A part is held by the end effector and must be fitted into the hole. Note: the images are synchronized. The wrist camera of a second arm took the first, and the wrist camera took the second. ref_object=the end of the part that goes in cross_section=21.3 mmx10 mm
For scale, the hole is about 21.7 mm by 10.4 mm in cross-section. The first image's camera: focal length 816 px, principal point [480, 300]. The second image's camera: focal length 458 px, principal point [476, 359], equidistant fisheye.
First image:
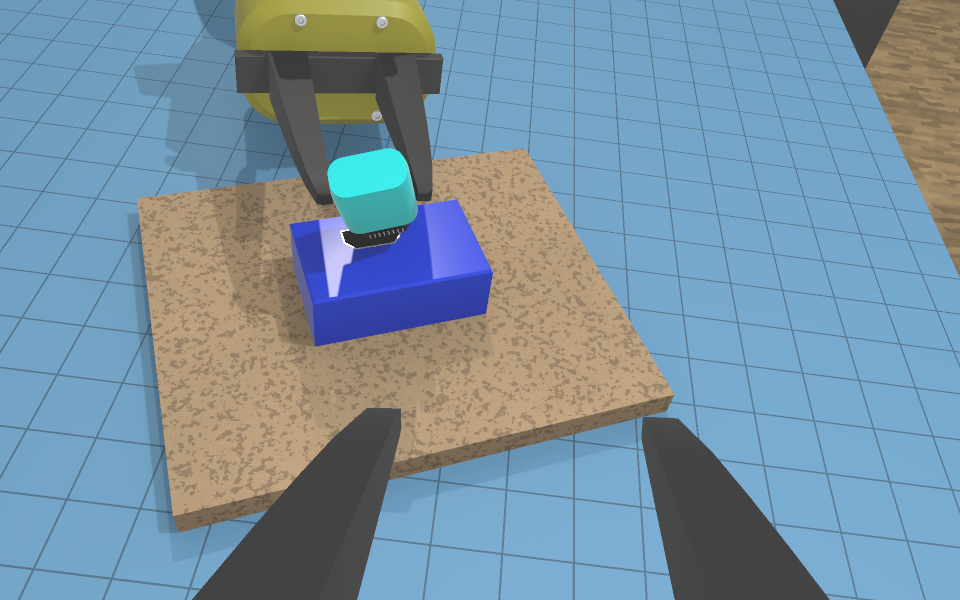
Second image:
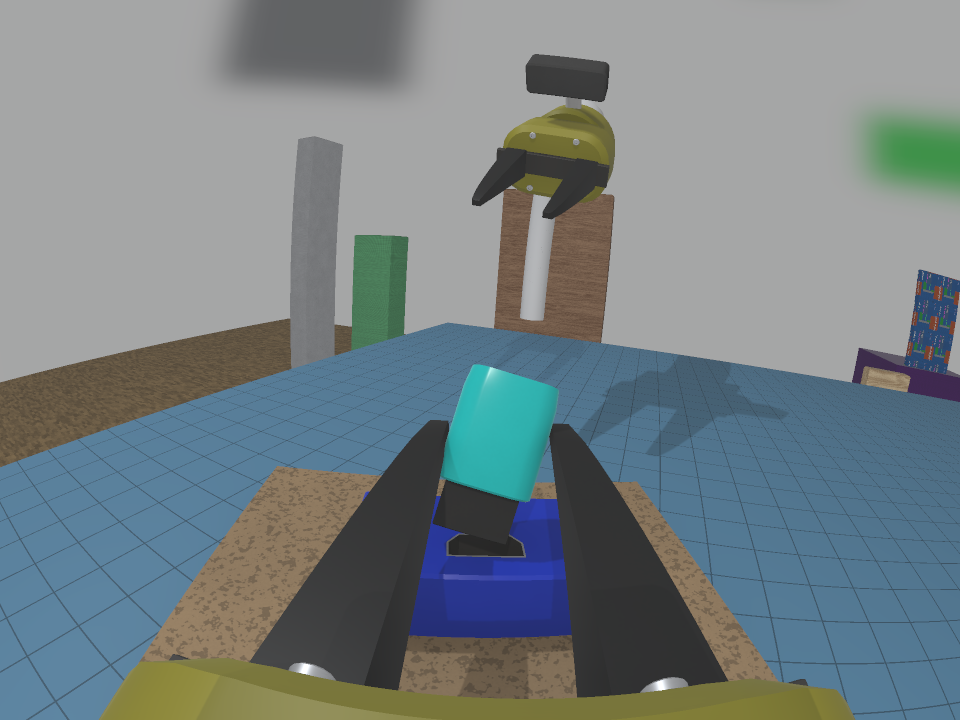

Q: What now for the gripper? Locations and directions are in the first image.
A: Swing the part's top 8° right and 27° away from the camera, pivoting on its tip. Twist it 6° counterclockwise, as seen from its top. Move the part 5.0 mm left and 2.0 mm toward the camera. Then push it straight in.
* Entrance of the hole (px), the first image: [371, 236]
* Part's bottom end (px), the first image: [384, 223]
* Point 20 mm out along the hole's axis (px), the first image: [372, 197]
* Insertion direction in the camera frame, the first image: [-0.11, 0.68, 0.73]
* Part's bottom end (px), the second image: [468, 531]
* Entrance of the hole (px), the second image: [485, 545]
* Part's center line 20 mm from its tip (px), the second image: [489, 466]
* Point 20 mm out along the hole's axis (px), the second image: [490, 487]
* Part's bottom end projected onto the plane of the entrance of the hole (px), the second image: [467, 545]
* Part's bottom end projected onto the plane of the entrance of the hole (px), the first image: [384, 233]
